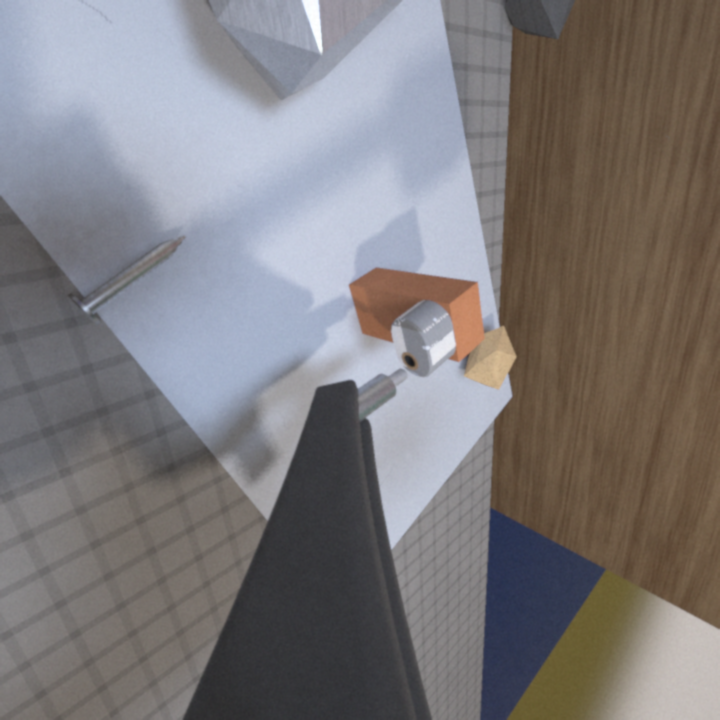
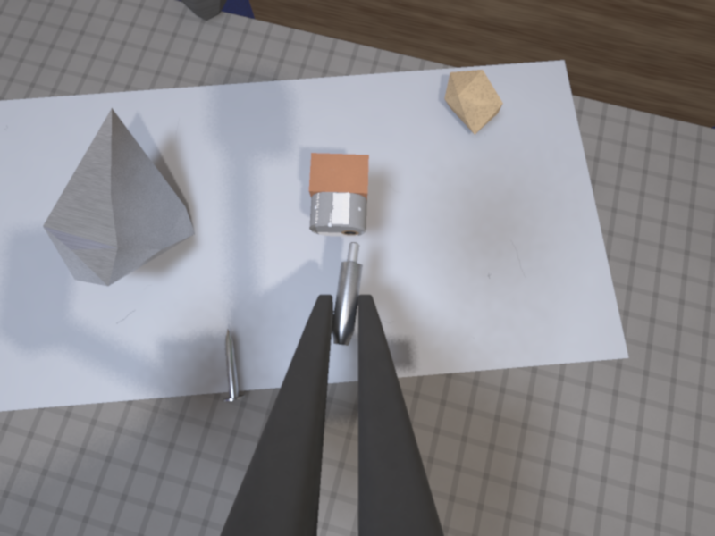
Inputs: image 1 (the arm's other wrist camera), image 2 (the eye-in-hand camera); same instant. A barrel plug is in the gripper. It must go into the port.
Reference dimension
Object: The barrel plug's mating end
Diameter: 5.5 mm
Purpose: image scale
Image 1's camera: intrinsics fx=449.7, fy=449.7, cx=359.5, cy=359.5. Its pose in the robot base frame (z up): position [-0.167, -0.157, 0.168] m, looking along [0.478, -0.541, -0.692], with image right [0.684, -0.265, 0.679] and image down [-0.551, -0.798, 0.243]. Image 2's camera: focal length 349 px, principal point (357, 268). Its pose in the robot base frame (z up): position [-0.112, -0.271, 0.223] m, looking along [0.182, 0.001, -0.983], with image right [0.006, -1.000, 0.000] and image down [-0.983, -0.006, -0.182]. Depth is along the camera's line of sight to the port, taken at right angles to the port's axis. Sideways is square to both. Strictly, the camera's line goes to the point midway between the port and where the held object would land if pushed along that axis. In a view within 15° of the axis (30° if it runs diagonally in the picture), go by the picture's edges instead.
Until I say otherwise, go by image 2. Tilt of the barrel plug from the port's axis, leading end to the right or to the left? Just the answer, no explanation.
right
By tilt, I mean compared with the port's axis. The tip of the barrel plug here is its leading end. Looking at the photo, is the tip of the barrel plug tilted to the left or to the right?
To the right.
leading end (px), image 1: (403, 373)
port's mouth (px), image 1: (409, 361)
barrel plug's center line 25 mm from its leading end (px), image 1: (362, 402)
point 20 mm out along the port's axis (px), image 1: (378, 387)
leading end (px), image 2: (354, 243)
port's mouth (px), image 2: (350, 232)
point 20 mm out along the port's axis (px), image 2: (348, 271)
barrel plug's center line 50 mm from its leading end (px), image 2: (341, 342)
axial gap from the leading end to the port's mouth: 0.54 cm
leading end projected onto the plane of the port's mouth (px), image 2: (355, 232)
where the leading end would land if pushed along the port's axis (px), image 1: (412, 366)
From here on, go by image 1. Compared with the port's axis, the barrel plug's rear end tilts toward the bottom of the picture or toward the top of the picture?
up
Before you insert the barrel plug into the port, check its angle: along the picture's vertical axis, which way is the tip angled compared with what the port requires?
Down
